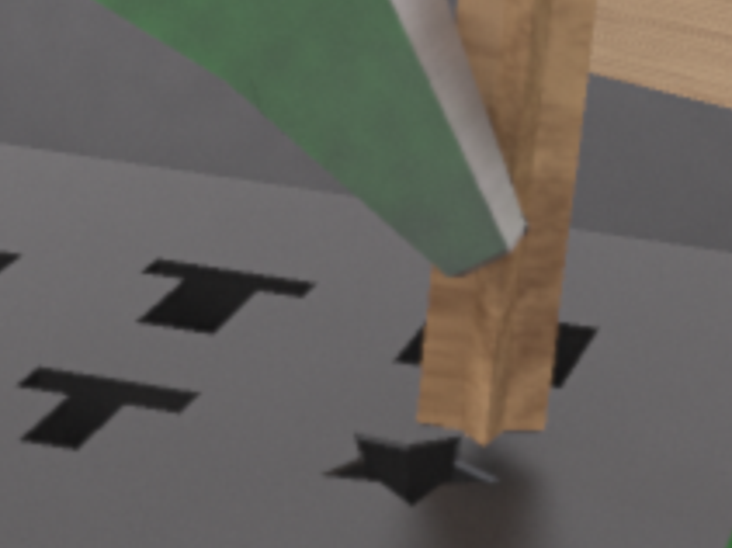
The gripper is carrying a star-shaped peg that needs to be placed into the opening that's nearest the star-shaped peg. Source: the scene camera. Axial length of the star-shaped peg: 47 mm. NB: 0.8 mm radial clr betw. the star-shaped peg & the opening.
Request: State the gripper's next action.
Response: Tilt the star-shaped peg's upper end 3 deg left, pivoting on its tip. Shift the star-shaped peg 6.1 mm left and 5.8 mm to the near side. Then guide it straight in.
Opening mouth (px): (409,465)
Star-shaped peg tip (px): (479,419)
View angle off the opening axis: 65 deg
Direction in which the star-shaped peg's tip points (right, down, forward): [-0.13, 0.89, 0.44]
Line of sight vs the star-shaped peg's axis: 65 deg
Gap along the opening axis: 2.4 mm
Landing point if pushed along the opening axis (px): (477,443)
